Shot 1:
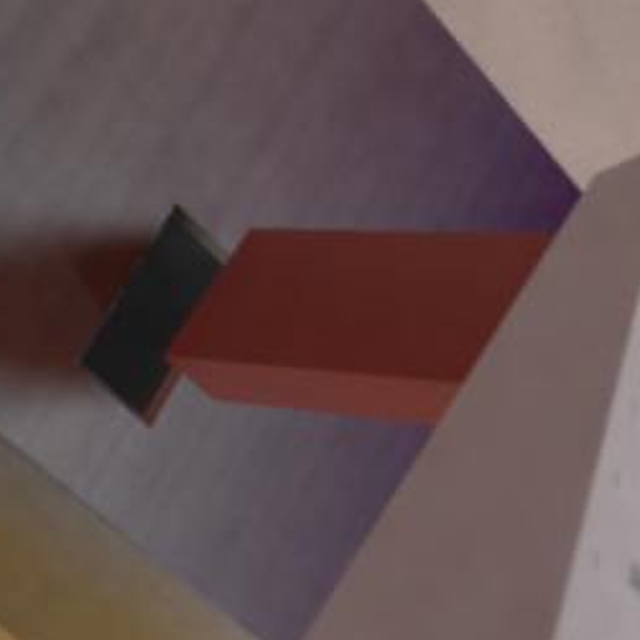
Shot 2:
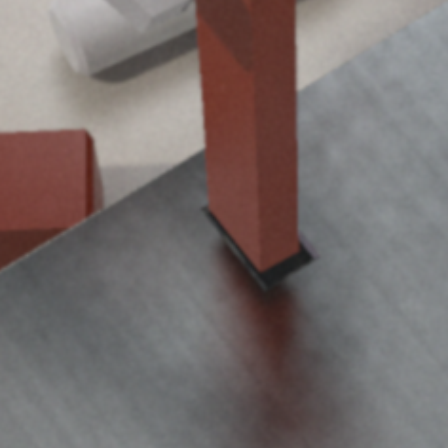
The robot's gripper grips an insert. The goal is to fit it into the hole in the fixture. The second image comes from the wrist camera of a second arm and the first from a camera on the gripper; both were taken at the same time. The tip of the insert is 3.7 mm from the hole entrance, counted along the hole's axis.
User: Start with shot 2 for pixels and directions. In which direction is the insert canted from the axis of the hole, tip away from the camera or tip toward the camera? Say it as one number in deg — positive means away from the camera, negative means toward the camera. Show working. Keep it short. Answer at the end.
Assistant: If it were straight, the insert would be seen about 29° from end-on
It's seen about 36° from end-on
Its back end leans 36 - 29 = 7° away from the camera, so its tip points toward the camera
Final answer: -7
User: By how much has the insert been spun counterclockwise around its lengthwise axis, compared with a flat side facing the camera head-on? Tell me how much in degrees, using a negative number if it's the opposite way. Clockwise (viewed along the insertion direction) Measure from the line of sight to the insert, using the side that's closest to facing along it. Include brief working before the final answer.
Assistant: Across its tip, its midline runs from (240, 240) to (267, 226)
Square to the camera, that would run from (237, 233) to (269, 232)
So it's rolled about 31° counterclockwise
Final answer: 31
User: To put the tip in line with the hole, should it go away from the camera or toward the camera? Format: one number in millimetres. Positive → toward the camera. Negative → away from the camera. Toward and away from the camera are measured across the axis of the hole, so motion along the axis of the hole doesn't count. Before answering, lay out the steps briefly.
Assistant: Shot 2: tip at (253, 233), hole at (260, 232)
Shot 1: tip at (225, 312), hole at (163, 314)
Let g be the gap along the axis, d the offset away from shot 2's camera, and s the offset to the right in shot 2
s ≈ -0.8 mm
In shot 2 it looks 0.0 mm out along the axis: 0.49 g + 0.87 d = 0.0
In shot 1 it looks 4.1 mm out along the axis: 0.64 g - 0.69 d - 0.33 s = 4.1
Solving: g = 3.7 mm, d = -2.1 mm
Final answer: -2.1
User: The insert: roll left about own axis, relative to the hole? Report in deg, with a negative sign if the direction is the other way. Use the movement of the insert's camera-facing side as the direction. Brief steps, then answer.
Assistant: Across its tip, its midline runs from (240, 240) to (267, 226)
Matched to the hole, that would run from (240, 240) to (266, 225)
So it's rolled about 1° left
Final answer: 1
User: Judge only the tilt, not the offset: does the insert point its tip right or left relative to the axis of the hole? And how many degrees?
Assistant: 1 deg left
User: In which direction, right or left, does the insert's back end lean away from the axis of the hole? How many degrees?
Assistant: 1 deg right
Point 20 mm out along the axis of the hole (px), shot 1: (373, 318)
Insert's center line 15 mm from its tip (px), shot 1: (364, 321)
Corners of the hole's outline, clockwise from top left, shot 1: (176, 213), (234, 269), (149, 416), (85, 362)
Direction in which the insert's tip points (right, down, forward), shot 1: [-0.76, 0.06, 0.64]
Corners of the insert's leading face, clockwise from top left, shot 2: (218, 213), (244, 199), (289, 253), (262, 268)
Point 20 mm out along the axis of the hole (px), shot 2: (254, 140)
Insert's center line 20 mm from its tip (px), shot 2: (249, 122)
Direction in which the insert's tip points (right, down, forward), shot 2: [0.00, 0.51, 0.86]
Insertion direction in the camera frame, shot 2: [0.01, 0.42, 0.91]
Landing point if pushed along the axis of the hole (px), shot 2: (254, 249)
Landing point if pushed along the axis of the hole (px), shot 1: (188, 312)
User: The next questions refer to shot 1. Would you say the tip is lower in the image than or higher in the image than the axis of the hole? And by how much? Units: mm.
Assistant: 0.2 mm higher
